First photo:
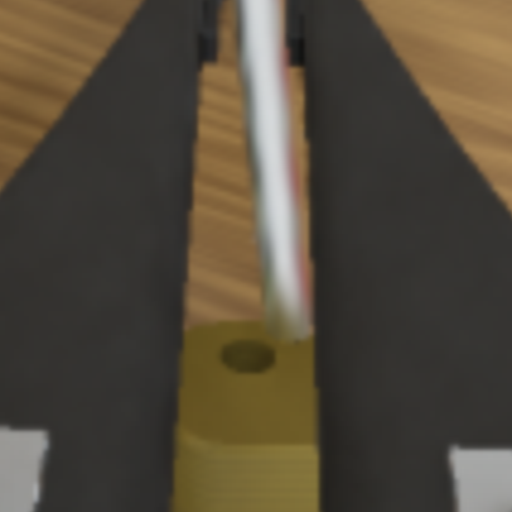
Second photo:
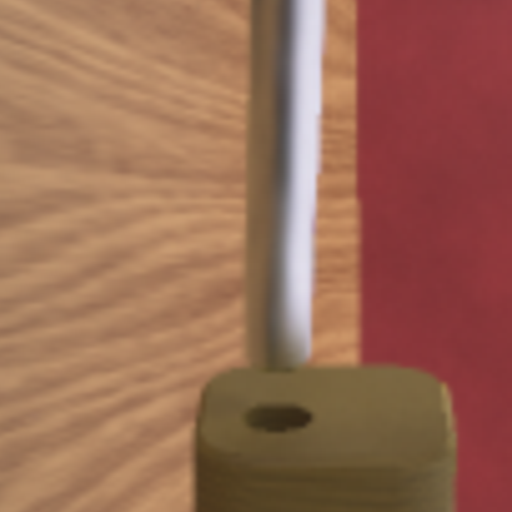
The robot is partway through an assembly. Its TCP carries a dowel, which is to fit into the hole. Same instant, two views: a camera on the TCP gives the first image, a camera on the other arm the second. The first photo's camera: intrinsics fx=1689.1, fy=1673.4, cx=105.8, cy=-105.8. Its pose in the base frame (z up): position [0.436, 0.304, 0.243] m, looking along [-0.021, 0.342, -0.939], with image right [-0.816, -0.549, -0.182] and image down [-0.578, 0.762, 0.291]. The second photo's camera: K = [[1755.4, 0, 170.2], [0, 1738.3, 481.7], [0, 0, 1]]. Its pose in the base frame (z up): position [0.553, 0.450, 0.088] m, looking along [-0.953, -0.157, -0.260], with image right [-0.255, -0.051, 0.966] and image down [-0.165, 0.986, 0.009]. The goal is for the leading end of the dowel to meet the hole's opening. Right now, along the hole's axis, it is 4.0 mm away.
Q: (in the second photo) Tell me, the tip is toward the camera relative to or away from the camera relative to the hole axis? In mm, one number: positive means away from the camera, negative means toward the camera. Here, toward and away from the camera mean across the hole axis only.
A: 6
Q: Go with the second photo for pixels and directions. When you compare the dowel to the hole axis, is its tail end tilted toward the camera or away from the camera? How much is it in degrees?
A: 6.1° toward
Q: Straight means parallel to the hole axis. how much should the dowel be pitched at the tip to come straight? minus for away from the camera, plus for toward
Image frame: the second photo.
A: +6.1°
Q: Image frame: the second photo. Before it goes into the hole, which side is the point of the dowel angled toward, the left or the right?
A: It's angled toward the left.
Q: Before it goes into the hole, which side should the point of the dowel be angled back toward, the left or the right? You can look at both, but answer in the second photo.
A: It should be angled back toward the right.
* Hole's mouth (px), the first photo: (248, 356)
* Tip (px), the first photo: (291, 329)
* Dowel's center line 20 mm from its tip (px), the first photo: (278, 200)
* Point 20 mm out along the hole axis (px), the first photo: (250, 225)
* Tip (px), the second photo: (275, 361)
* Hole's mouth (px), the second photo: (277, 417)
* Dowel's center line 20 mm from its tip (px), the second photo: (281, 180)
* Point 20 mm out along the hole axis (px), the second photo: (277, 229)
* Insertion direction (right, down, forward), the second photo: [0.03, 0.91, 0.42]
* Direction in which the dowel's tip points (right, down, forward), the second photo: [0.00, 0.85, 0.52]
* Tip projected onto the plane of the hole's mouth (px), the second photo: (275, 397)
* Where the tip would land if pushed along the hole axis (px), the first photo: (290, 355)
